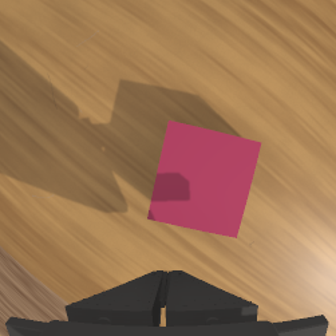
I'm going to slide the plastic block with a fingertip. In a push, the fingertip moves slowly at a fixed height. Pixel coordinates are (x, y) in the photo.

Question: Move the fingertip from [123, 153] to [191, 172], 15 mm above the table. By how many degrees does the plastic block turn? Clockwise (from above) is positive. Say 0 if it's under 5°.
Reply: 0
